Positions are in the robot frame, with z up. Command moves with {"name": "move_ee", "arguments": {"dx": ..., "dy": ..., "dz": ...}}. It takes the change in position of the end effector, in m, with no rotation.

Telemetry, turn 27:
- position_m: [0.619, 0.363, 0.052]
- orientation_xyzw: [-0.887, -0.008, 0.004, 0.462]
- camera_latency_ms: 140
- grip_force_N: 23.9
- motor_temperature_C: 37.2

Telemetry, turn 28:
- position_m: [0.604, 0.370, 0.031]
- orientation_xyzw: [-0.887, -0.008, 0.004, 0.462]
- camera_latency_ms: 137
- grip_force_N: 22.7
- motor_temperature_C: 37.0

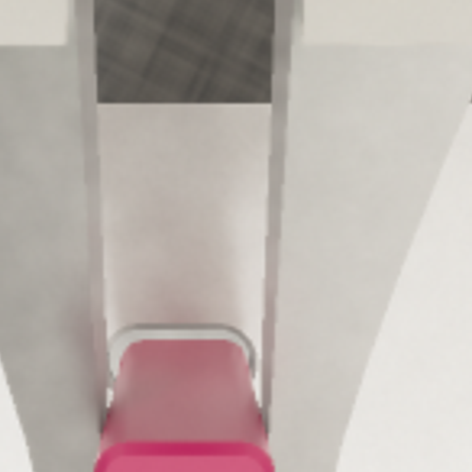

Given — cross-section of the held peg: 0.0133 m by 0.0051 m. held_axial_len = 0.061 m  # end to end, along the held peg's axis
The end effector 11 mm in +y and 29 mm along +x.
{"name": "move_ee", "arguments": {"dx": 0.029, "dy": 0.011, "dz": 0.000}}
